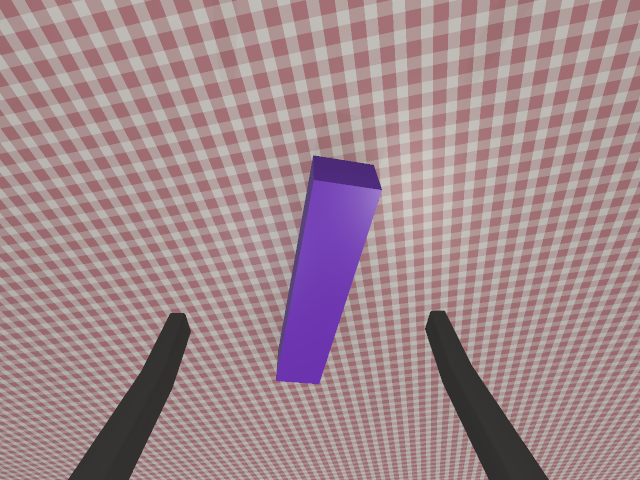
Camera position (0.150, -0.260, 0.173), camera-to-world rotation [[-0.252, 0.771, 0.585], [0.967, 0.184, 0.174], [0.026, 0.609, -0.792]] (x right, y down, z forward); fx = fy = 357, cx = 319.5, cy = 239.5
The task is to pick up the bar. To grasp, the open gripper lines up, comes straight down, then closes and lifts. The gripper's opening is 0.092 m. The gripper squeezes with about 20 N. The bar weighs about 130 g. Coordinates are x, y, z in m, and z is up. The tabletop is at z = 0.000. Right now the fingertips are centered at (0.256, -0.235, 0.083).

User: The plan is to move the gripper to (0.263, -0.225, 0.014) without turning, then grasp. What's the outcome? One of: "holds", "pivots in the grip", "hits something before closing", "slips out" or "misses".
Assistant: holds

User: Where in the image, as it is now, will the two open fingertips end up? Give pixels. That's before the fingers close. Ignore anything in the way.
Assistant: (239, 233) and (405, 233)

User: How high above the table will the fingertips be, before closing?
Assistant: 0.014 m
